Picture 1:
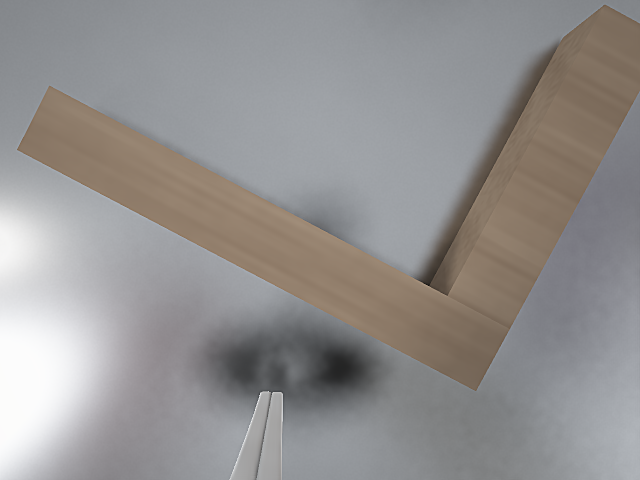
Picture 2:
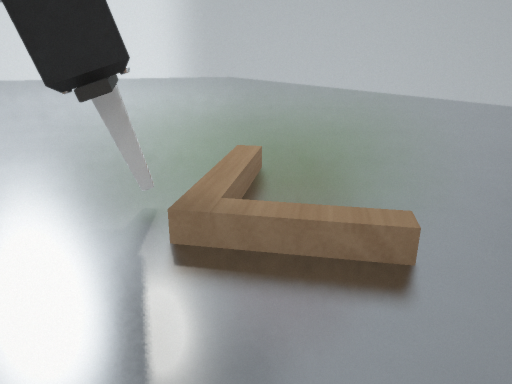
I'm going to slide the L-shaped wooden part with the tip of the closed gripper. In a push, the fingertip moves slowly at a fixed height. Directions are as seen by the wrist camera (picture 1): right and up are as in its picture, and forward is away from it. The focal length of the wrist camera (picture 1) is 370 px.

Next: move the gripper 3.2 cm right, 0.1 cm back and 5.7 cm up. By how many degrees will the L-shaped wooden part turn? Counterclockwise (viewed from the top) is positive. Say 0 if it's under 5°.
0

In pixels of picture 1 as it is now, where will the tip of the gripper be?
(378, 209)
